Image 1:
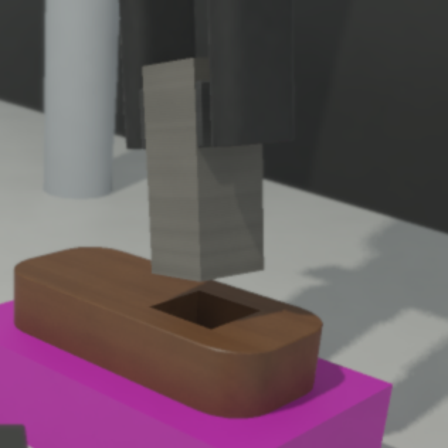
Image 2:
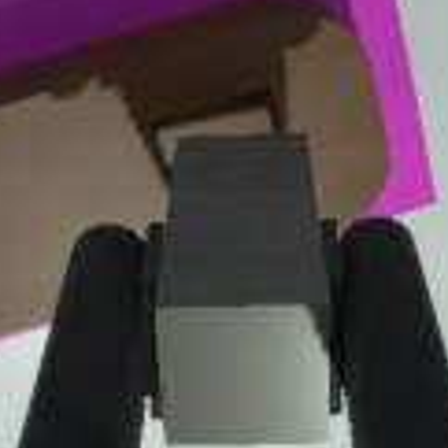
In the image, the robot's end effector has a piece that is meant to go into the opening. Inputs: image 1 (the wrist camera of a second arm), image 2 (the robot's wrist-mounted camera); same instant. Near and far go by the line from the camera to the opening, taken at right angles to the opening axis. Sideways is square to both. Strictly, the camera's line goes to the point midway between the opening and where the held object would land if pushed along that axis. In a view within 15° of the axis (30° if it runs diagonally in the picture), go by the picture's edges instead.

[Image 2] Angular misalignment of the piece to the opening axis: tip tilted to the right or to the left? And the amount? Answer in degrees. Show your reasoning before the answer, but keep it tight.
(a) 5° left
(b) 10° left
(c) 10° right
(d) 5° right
Tip at x=243, y=193
30 mm back along its center line: x=244, y=292
If it were straight, that would be at x=287, y=290
The difference has a component of 40.7 px to the left
At about 7.79 px/mm, that's 40.7 / 7.79 = 5.2 mm
Its tail end leans asin(5.2 / 30) = 10° that way, so its tip points to the right
=> c
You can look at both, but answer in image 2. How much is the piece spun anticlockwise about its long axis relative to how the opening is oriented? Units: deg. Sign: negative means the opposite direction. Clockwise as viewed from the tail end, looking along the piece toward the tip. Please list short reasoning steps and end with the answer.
Across its tip, its midline runs from x=180, y=195 to x=307, y=191
Matched to the opening, that would run from x=182, y=207 to x=305, y=178
So it's rolled about 12° clockwise
=> -12
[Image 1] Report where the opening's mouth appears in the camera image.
x=204, y=308
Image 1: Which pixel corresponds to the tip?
x=206, y=271
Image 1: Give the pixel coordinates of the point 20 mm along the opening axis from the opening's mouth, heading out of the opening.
x=211, y=231
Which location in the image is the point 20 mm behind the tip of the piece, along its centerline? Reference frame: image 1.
x=204, y=189
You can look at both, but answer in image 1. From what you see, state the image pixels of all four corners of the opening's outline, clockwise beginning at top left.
x=148, y=306, x=199, y=290, x=261, y=310, x=211, y=329
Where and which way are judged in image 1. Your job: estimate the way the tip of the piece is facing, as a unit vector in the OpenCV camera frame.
[0.07, 0.97, 0.24]
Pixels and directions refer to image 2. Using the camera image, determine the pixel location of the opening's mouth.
x=225, y=160
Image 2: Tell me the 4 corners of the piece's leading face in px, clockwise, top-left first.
x=176, y=136, x=306, y=132, x=307, y=247, x=183, y=250
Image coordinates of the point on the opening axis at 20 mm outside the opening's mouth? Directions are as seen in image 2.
x=249, y=214
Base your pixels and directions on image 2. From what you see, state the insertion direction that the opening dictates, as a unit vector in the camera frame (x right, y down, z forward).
[-0.16, -0.34, 0.93]
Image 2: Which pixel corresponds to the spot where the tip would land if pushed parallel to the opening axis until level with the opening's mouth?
x=231, y=166
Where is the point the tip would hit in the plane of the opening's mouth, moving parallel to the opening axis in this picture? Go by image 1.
x=203, y=310
